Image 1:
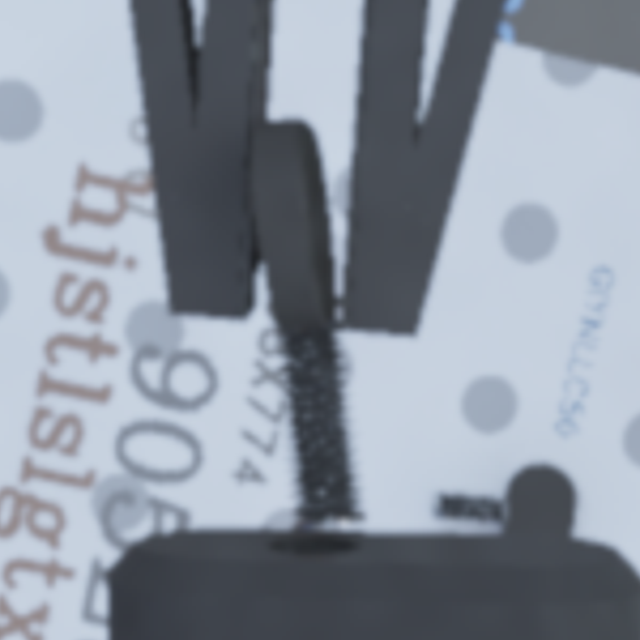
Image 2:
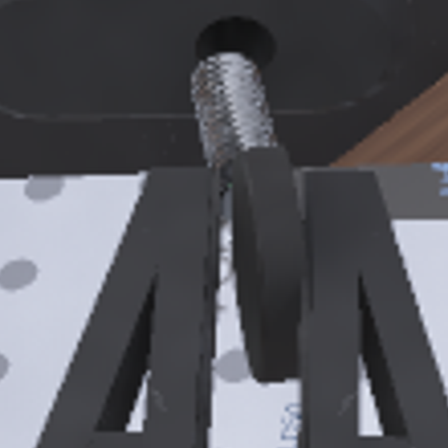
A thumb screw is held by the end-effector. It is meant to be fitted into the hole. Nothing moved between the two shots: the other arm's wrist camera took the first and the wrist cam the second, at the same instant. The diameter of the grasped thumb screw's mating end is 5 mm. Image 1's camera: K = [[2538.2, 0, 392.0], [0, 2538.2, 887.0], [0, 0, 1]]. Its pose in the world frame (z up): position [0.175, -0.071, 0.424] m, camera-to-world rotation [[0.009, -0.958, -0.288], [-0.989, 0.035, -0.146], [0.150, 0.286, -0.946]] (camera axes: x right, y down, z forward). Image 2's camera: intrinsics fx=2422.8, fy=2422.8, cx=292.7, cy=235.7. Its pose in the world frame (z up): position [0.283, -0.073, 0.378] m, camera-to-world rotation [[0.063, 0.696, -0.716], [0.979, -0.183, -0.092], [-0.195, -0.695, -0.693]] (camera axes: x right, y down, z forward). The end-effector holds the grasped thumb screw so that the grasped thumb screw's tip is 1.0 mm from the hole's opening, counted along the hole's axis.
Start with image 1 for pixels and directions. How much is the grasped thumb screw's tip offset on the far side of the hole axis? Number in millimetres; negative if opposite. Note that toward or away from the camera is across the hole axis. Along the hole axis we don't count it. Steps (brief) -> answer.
Image 1: tip at [329, 524], hole at [313, 545]
Image 2: tip at [224, 76], hole at [235, 48]
Let g be the gap along the axis, d the offset away from image 1's camera, and s the offset to the right in image 1
s ≈ 1.0 mm
In image 1 it looks 1.3 mm out along the axis: 0.98 g + 0.18 d = 1.3
In image 2 it looks 1.9 mm out along the axis: 0.62 g + 0.78 d + 0.03 s = 1.9
Solving: g = 1.0 mm, d = 1.6 mm
=> 1.6
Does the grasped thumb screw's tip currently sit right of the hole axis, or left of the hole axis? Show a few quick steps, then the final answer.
Tip at [329, 524], hole at [313, 545]
Gap along the axis ≈ 1.0 mm
Pushed straight in, it lands at [329, 541]
Its miss has a component of 15.6 px right
Scale that way ≈ 16.12 px/mm
Offset = 15.6 / 16.12 = 1.0 mm
=> Right
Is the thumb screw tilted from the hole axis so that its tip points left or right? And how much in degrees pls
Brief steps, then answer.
Tip at [329, 524]
20 mm back along its center line: [293, 193]
If it were straight, that would be at [331, 192]
The difference has a component of 37.8 px left
At about 16.63 px/mm, that's 37.8 / 16.63 = 2.3 mm
Its back end leans asin(2.3 / 20) = 7° that way, so its tip points right
=> 7° right
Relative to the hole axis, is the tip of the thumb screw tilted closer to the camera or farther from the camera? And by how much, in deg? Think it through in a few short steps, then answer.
If it were straight, the thumb screw would be seen about 80° from end-on
It's seen about 86° from end-on
Its back end leans 86 - 80 = 6° farther from the camera, so its tip points closer to the camera
=> 6° closer
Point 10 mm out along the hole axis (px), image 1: [314, 381]
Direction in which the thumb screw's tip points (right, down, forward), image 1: [0.10, 0.97, 0.21]
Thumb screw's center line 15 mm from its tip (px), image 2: [259, 231]
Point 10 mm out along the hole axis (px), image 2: [241, 140]
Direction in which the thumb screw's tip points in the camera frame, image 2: [-0.18, -0.74, 0.65]
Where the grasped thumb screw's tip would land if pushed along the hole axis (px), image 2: [223, 67]
